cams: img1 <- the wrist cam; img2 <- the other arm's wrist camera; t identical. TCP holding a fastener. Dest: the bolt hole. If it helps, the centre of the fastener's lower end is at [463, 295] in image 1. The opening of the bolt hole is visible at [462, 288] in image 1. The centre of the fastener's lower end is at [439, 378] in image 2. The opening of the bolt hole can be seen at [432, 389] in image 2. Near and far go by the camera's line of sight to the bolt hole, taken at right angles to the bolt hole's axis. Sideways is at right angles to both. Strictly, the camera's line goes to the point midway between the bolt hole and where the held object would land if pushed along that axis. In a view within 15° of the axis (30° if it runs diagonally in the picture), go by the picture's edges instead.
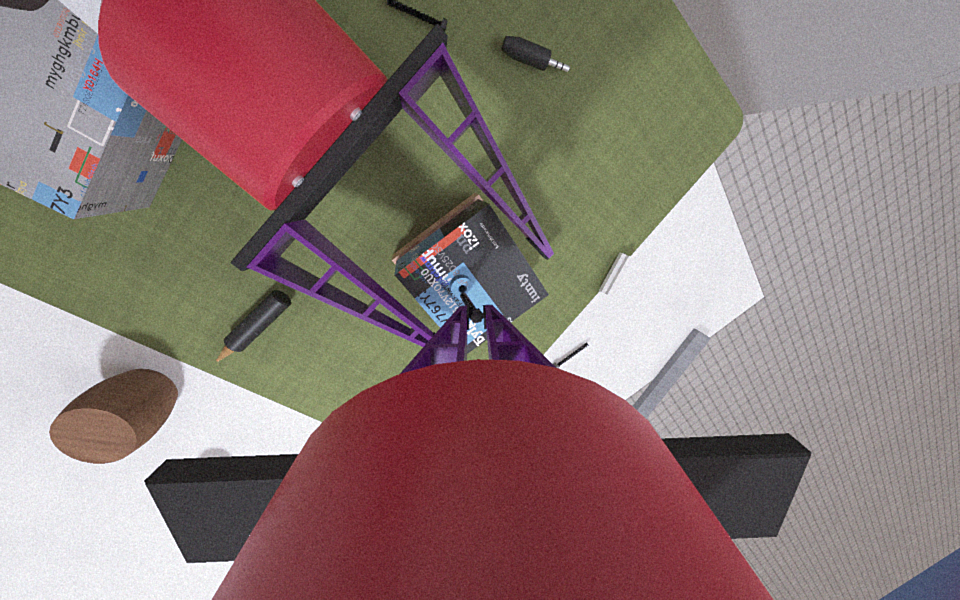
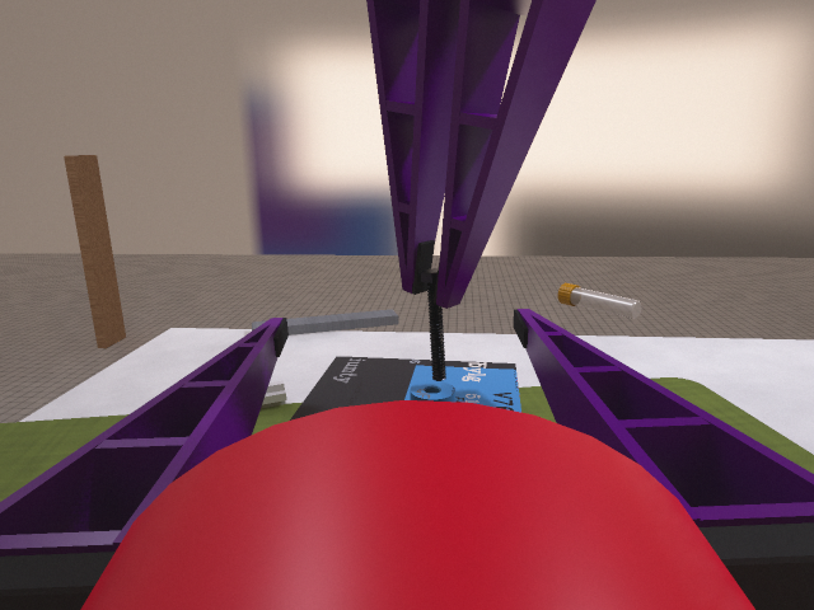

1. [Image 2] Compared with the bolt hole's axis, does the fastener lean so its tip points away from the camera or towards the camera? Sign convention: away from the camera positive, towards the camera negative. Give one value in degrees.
-1
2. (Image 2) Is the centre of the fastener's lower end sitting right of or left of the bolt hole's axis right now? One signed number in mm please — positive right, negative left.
1.9
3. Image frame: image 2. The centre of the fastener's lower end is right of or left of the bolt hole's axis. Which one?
right
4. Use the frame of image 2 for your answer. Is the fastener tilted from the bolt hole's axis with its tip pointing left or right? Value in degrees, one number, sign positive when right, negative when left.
3
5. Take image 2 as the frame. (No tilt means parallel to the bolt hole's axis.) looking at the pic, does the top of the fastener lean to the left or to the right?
left
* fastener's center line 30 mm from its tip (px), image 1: [476, 316]
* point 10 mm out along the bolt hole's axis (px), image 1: [465, 295]
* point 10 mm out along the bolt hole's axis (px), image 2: [432, 355]
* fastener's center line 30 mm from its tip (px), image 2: [433, 273]
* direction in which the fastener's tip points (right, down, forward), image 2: [0.07, 0.97, 0.25]
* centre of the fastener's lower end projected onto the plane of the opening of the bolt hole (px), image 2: [439, 386]
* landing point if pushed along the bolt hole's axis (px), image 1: [462, 294]
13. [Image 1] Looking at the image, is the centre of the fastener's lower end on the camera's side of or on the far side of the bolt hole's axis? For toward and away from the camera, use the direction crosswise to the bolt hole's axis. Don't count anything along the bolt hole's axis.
far side
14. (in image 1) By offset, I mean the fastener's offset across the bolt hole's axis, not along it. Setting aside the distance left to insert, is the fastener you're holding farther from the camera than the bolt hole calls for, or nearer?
Farther
